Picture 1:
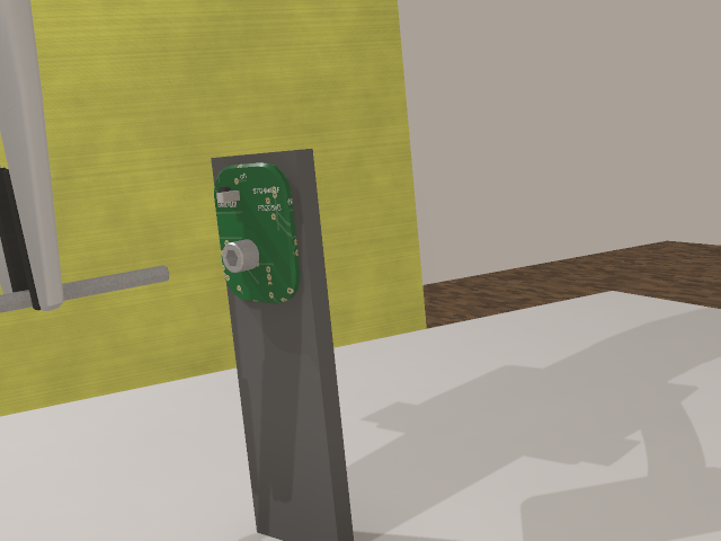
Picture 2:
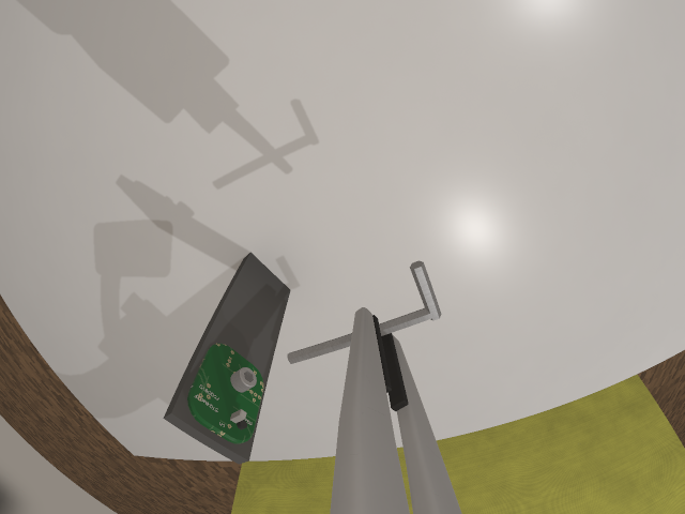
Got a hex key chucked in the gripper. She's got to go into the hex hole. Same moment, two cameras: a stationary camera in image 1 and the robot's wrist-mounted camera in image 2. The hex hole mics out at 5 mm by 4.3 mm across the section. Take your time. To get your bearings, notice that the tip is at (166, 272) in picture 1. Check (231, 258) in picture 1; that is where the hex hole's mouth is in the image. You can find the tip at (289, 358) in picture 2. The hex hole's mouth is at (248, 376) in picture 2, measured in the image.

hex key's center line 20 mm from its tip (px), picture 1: (90, 286)
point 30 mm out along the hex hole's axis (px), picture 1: (142, 277)
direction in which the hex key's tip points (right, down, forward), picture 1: [0.83, -0.17, 0.54]
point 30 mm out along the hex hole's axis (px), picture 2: (303, 342)
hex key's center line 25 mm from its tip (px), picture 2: (353, 338)
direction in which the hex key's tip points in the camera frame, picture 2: [-0.92, 0.35, 0.20]
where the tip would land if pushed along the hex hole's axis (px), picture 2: (254, 379)
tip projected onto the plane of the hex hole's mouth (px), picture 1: (224, 259)

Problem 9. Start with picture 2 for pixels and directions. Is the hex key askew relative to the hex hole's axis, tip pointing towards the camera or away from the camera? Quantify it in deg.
9° towards

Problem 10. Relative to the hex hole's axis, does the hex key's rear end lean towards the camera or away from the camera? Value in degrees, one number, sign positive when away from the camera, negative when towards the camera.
9

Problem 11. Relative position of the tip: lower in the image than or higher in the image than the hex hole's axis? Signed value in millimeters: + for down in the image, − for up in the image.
2.3

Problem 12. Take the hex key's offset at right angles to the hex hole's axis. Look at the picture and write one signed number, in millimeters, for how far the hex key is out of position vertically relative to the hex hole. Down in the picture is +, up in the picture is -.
+2.3 mm

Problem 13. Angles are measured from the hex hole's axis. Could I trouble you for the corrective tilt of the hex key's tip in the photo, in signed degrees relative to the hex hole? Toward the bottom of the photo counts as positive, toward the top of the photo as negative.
+14°

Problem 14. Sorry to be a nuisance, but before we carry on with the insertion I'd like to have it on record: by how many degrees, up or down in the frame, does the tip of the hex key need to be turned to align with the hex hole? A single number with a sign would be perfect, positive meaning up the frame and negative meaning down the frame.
-14°

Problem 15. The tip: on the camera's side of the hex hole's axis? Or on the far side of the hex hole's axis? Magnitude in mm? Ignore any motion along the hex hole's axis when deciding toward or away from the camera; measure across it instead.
2.0 mm to the far side

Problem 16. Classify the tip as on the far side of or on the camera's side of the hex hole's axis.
far side
